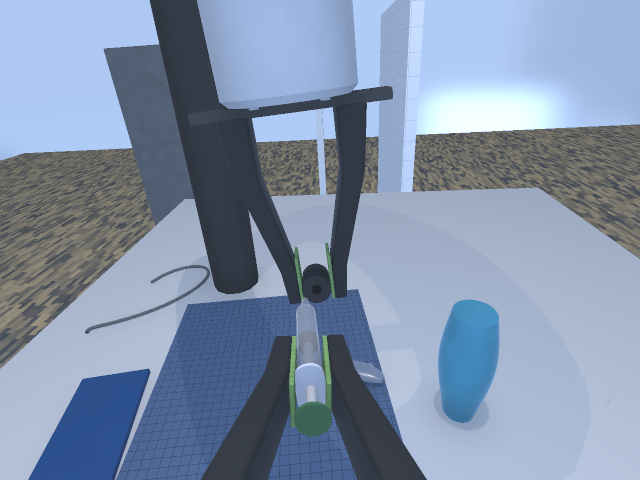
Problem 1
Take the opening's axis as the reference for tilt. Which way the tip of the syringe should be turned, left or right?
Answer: It should be turned to the right.

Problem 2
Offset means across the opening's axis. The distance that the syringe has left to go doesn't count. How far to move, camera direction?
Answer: 3 mm toward the camera.

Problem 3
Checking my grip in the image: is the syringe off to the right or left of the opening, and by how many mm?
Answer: Left, 7 mm
